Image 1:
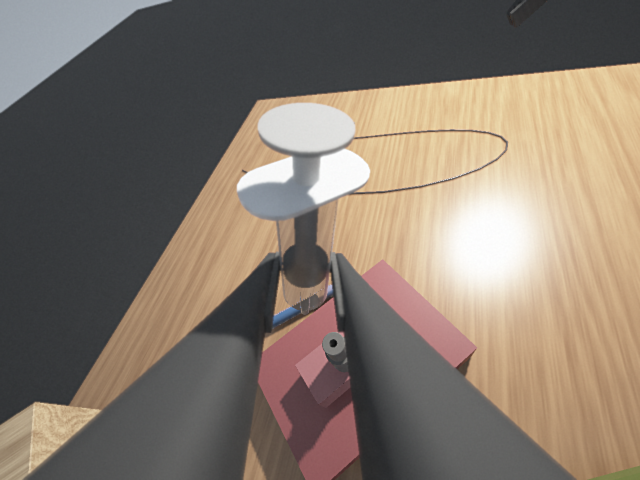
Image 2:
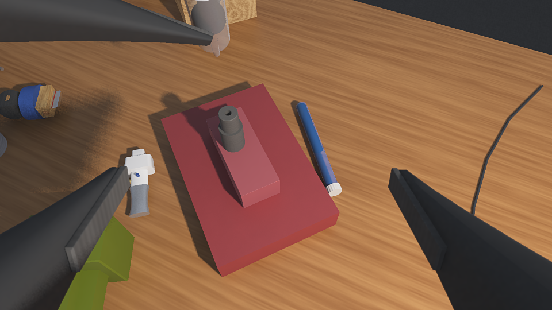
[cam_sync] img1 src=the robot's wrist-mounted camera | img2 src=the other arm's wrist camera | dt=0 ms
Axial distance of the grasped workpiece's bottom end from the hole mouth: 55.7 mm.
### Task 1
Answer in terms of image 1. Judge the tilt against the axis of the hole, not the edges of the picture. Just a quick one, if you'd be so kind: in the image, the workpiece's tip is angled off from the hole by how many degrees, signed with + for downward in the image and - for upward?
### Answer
+5.8°
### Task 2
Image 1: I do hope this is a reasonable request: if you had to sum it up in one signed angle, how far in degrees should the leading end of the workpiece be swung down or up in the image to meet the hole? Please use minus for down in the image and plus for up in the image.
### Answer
+5.8°
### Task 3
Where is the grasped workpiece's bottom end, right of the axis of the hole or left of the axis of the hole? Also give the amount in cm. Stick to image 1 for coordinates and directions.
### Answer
Left, 0.16 cm
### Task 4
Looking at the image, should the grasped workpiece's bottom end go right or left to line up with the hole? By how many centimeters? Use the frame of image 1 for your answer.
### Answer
Right, 0.16 cm
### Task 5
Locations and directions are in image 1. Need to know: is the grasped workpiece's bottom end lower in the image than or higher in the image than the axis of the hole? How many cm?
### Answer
Lower, 0.04 cm
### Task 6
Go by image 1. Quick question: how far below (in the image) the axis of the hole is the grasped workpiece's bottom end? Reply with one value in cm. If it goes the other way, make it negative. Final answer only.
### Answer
0.04
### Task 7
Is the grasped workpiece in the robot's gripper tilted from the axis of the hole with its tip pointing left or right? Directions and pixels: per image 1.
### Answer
Left
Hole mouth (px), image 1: [333, 343]
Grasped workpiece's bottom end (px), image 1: [304, 311]
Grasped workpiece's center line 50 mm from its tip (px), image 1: [305, 242]
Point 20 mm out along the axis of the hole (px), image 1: [325, 333]
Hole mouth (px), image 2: [227, 112]
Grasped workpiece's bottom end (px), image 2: [216, 54]
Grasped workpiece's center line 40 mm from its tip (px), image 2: [208, 14]
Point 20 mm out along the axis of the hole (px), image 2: [224, 94]
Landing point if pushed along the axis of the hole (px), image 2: [227, 111]
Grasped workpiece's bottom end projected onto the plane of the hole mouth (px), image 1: [330, 344]
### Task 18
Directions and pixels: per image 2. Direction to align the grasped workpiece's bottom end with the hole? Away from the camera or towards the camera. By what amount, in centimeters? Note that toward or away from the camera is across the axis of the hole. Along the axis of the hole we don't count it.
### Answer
Towards, 0.16 cm
